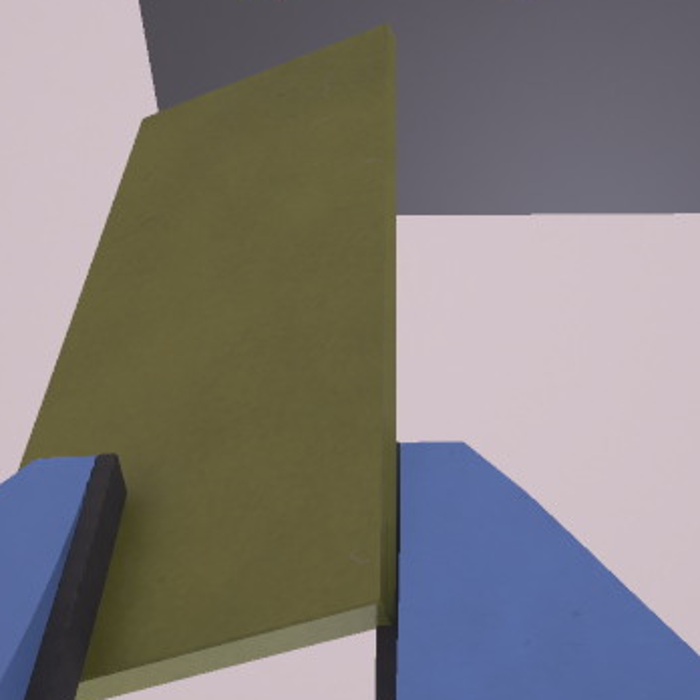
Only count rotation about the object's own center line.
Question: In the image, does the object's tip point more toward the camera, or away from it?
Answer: away
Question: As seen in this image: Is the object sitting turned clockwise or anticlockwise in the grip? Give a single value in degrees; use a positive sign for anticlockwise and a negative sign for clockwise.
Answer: +19
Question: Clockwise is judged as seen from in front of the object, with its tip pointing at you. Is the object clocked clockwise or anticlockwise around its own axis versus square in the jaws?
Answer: clockwise
